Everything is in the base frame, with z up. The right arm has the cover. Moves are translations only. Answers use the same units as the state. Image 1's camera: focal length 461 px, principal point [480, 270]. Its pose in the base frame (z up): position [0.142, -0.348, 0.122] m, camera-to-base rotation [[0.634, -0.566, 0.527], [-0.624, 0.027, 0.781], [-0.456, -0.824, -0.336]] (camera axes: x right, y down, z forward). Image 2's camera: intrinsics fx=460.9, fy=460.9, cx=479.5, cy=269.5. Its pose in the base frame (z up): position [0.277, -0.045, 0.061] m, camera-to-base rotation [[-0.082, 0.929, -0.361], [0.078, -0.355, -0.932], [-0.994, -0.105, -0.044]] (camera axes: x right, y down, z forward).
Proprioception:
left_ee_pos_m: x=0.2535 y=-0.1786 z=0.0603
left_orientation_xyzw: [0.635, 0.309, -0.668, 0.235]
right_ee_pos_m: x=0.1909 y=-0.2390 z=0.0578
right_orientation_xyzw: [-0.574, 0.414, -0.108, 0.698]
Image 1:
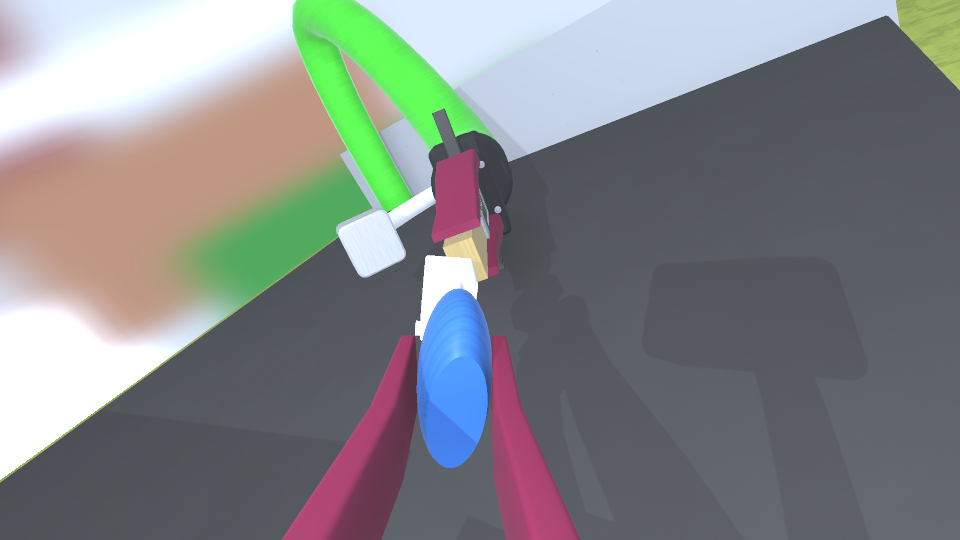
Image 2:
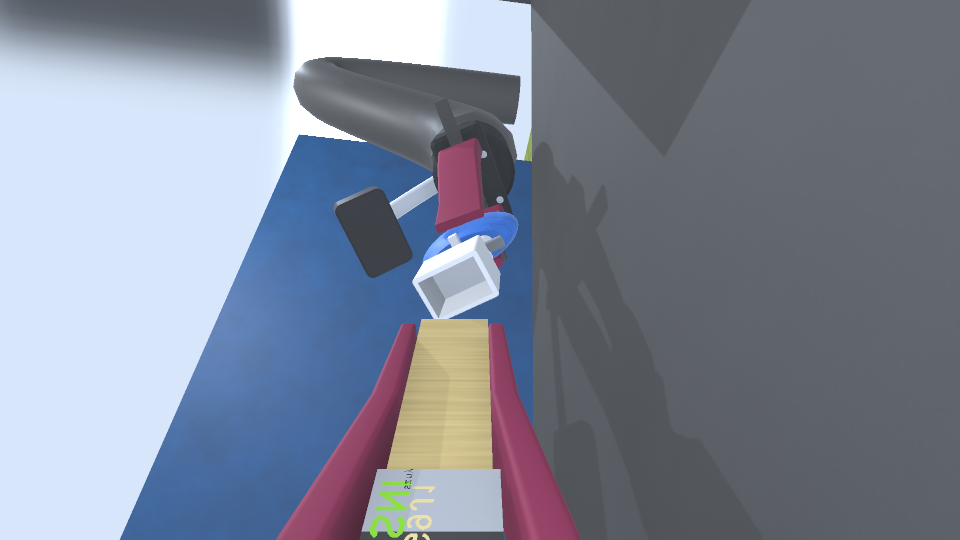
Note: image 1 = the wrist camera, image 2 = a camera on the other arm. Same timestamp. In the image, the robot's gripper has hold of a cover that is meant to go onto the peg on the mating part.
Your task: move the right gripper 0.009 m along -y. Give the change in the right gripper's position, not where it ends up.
x=0.0000 y=-0.0090 z=0.0000

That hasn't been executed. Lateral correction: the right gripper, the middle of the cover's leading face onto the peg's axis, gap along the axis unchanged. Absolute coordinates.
x=0.1959 y=-0.2440 z=0.0562
